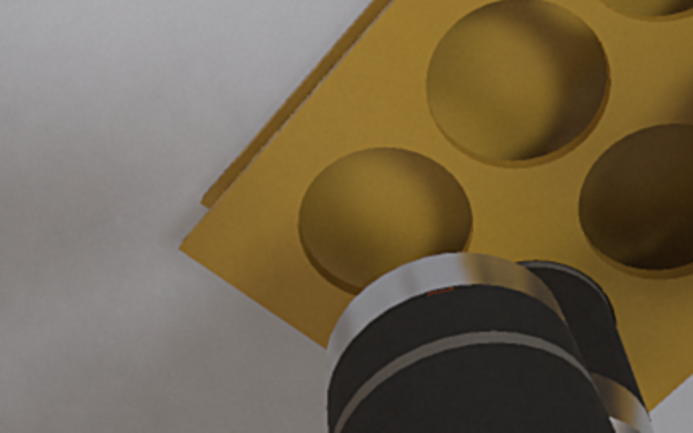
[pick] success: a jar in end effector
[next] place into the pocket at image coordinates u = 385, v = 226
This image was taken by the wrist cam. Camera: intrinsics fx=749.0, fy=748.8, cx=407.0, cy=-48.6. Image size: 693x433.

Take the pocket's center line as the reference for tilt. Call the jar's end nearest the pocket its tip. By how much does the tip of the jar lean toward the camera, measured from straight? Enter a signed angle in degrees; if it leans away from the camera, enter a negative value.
3°
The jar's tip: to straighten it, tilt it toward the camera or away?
Away, by 3°.
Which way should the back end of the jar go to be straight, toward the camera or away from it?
Toward the camera, by 3°.
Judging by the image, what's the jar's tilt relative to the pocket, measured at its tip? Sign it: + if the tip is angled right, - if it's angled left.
-8°
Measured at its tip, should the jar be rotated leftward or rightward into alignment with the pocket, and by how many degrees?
Rightward, 8°
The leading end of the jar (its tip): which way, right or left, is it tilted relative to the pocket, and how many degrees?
Left, 8°
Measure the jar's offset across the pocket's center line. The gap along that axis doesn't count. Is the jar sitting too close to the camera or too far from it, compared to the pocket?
Too close
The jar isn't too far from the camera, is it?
No, it isn't.
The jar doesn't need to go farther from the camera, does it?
Yes, it does.
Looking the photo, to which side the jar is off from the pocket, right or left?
Right
